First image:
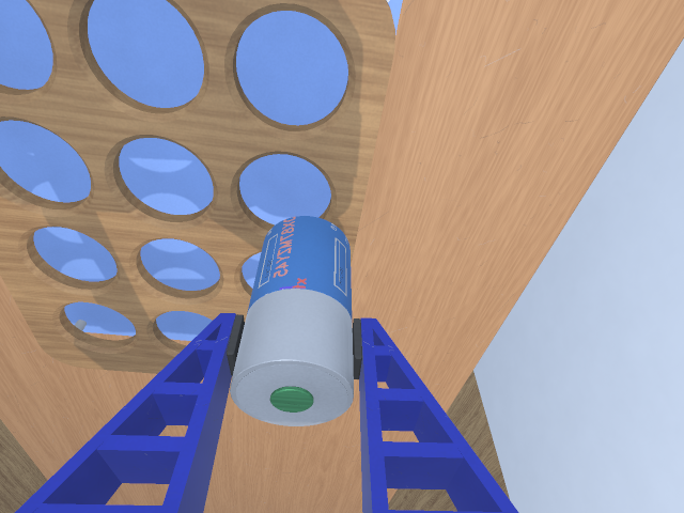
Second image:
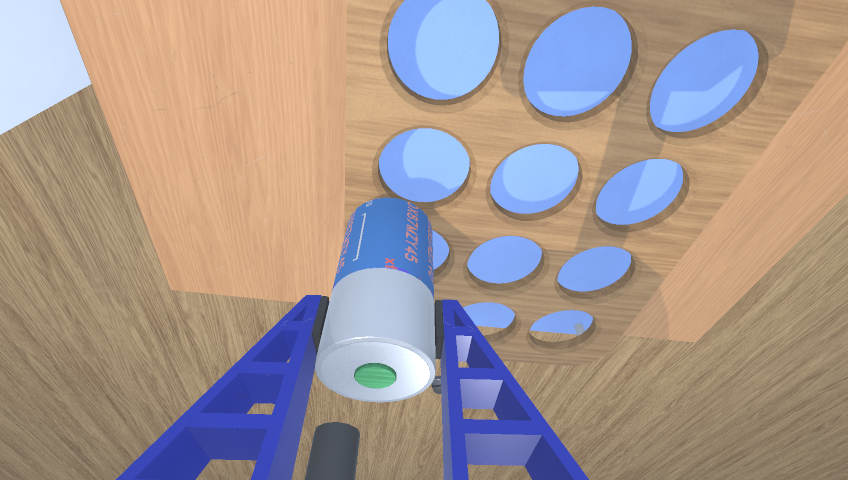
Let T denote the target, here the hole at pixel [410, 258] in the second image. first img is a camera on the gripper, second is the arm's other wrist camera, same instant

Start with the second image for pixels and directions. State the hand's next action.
Move the grasped part 9.2 mm to the right and 18.6 mm away from the viewer. Then push it straight in.
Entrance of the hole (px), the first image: (283, 200)
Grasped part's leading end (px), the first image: (306, 250)
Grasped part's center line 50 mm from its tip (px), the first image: (295, 362)
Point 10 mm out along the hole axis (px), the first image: (280, 216)
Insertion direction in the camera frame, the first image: [0.00, -0.65, 0.76]
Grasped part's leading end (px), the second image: (390, 232)
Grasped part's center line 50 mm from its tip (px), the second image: (379, 340)
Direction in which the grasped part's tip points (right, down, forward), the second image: [0.00, -0.65, 0.76]
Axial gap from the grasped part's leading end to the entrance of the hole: 5.2 mm
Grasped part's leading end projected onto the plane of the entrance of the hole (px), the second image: (390, 223)
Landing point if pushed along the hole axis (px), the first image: (307, 242)
